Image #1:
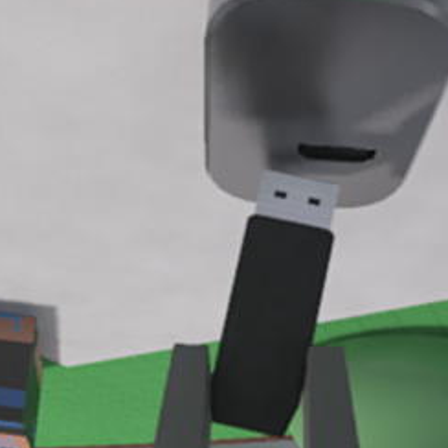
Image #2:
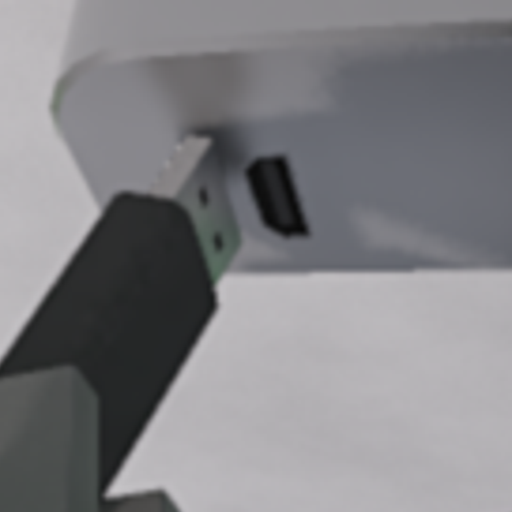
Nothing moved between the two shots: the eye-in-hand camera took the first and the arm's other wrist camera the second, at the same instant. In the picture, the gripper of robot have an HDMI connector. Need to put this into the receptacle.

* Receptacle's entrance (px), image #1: (336, 154)
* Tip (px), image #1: (301, 179)
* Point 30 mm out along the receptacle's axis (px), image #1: (339, 308)
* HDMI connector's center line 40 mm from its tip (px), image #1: (255, 394)
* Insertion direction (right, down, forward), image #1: [0.02, -0.93, 0.37]
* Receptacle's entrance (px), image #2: (276, 198)
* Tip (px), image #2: (209, 187)
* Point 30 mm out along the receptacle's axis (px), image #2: (242, 462)
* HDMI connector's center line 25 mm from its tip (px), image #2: (89, 373)
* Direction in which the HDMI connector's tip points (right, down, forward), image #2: [0.48, -0.73, 0.48]
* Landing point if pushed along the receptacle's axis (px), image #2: (212, 167)
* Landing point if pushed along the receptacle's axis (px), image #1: (301, 168)
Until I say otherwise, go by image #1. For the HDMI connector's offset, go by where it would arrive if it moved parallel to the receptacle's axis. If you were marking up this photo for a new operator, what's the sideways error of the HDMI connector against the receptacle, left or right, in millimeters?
Left, 6 mm
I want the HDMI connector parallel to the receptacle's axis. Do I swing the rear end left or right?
Right
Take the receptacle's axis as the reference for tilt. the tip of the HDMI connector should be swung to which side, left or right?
left
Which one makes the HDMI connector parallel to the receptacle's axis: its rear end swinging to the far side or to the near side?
Near side
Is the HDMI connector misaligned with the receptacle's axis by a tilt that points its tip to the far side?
No
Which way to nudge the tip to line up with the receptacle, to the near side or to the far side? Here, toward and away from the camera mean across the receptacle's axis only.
Near side
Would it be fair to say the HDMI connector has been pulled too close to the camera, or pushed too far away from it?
pushed
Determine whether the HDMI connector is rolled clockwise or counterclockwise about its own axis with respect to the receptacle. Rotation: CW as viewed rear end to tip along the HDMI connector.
Counterclockwise
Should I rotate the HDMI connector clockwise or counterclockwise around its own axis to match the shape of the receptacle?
Clockwise
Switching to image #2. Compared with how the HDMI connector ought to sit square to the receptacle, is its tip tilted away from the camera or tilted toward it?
Away from the camera
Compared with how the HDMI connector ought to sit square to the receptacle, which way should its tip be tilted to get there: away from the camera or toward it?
Toward it
